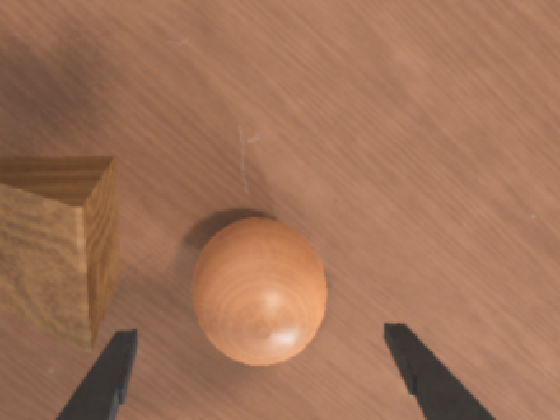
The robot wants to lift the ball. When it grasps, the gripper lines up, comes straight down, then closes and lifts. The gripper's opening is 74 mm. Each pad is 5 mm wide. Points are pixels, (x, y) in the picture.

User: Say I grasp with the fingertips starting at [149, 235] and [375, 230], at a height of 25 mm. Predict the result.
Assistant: A finger catches its edge, and pushes it aside.
